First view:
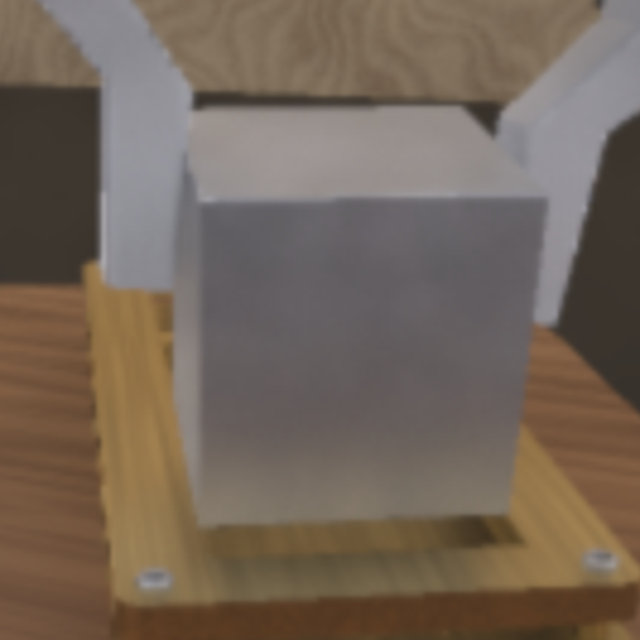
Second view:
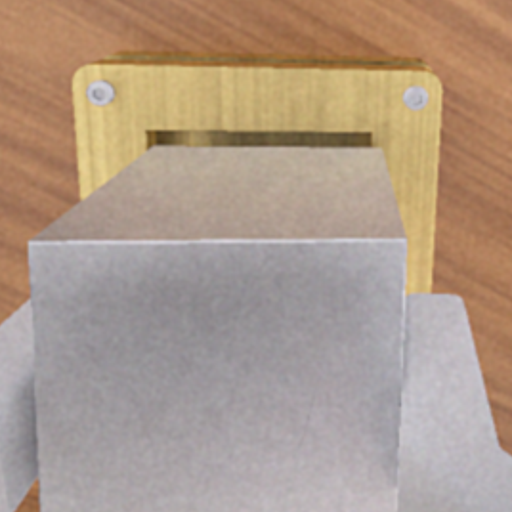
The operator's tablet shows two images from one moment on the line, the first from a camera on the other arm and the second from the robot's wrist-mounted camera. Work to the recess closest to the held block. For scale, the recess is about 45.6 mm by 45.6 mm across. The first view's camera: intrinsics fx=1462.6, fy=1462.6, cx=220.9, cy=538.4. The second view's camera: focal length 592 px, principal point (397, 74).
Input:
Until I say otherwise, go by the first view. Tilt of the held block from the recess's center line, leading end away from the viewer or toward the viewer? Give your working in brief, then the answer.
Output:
If it were straight, the held block would be seen about 68° from end-on
It's seen about 63° from end-on
Its back end leans 68 - 63 = 5° toward the viewer, so its leading end points away from the viewer
So: away
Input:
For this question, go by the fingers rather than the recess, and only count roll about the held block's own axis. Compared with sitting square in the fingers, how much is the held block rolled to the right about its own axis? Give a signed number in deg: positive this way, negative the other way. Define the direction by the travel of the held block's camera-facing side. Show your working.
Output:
Across its leading end, its midline runs from (184, 455) to (469, 445)
Square in the fingers, that would run from (184, 455) to (469, 446)
So it's rolled about 1° to the right
So: 1
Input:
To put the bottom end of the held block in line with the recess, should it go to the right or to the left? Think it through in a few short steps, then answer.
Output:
Leading end at (328, 450), recess at (342, 488)
Gap along the axis ≈ 5.8 mm
Pushed straight in, it lands at (326, 484)
Its miss has a component of 15.7 px to the left
Scale that way ≈ 6.42 px/mm
Offset = 15.7 / 6.42 = 2.4 mm
So: right
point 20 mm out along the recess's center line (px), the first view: (348, 365)
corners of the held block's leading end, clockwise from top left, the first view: (173, 395), (435, 386), (508, 514), (198, 527)
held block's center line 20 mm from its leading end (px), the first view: (335, 329)
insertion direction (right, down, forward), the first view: [-0.01, 0.90, 0.43]
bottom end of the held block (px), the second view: (269, 254)
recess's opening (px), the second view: (261, 234)
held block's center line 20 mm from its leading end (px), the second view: (254, 303)
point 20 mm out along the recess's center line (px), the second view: (246, 285)
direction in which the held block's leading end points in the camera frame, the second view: [-0.09, -0.12, 0.99]
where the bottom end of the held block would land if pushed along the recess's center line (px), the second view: (272, 241)
